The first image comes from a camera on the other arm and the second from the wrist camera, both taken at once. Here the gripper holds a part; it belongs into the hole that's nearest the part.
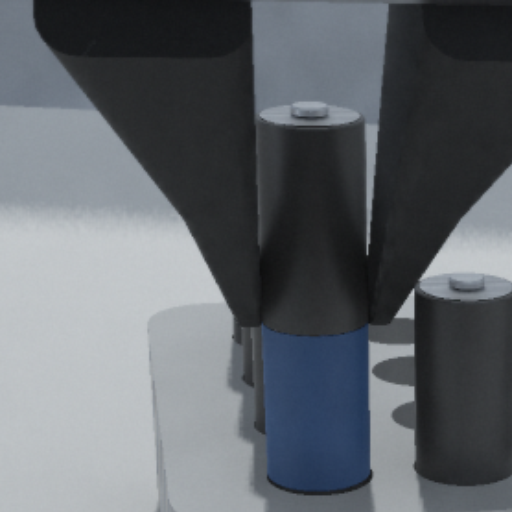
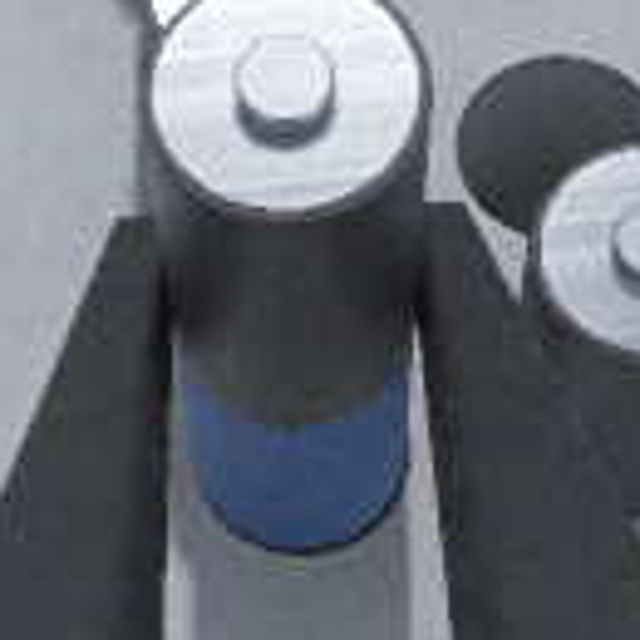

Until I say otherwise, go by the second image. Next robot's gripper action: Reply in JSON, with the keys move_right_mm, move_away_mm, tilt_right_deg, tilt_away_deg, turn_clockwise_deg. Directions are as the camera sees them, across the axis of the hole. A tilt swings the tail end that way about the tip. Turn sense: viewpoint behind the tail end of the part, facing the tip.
{"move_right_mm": 0.2, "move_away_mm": -0.1, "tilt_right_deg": 0, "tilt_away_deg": 0, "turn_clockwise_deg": 0}

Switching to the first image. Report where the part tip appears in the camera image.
(319, 473)

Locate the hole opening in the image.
(320, 474)

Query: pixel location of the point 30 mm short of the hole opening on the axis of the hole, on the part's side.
(314, 266)

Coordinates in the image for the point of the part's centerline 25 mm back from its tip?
(314, 301)

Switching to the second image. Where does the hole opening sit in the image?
(301, 452)

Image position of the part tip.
(299, 449)

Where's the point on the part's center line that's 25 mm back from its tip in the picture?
(293, 299)

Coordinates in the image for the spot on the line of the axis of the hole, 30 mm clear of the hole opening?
(294, 264)

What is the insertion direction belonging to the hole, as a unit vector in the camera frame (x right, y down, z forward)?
[0.07, 0.35, 0.93]

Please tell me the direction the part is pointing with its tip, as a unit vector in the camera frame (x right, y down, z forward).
[0.07, 0.35, 0.93]

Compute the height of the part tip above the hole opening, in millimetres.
0.2

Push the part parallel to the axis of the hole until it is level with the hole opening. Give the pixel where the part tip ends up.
(299, 450)

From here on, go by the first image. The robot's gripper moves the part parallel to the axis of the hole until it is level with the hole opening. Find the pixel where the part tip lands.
(319, 474)
